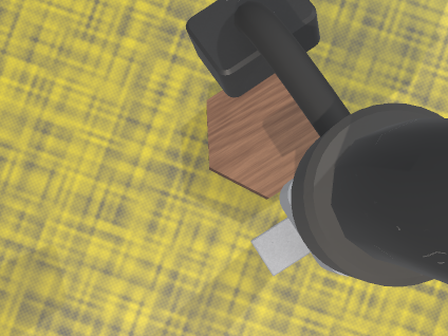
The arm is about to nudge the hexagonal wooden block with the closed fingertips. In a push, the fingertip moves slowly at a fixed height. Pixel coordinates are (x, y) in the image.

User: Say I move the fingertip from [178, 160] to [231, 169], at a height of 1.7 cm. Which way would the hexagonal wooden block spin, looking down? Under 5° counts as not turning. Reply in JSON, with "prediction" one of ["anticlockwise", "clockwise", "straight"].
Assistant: {"prediction": "anticlockwise"}
